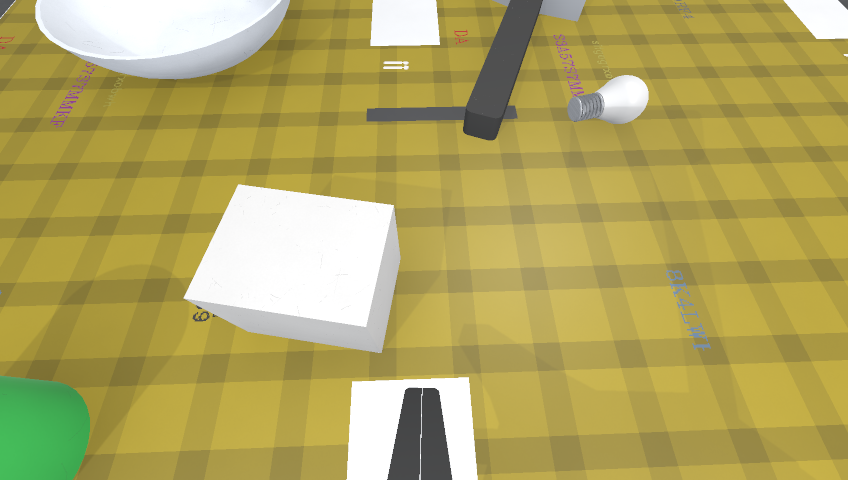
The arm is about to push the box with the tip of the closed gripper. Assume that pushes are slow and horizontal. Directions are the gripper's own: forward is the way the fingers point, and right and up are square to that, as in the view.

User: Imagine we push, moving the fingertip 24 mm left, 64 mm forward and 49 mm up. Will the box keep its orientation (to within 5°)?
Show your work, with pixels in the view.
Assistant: The push goes from (422, 393) to (377, 208).
In the view, it goes mostly up.
The center of mass is at (314, 274). Projected to the push's height, it's at (303, 259).
The push's line passes right of the center of mass.
Pushing up, right of the center of mass, turns it counterclockwise.
Answer: No
